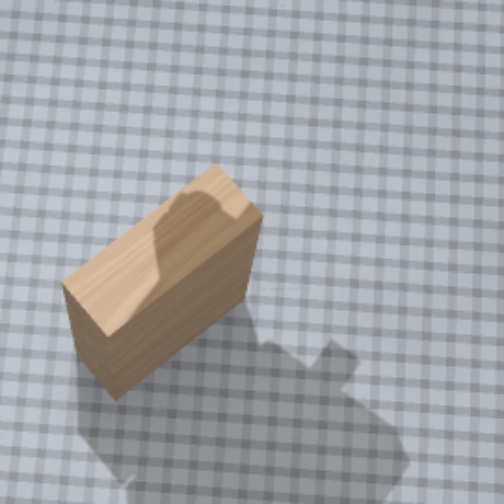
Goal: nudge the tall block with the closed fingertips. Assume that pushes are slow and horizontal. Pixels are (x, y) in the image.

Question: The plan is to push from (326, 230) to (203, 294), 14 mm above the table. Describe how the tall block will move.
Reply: It slides along with almost no turn.
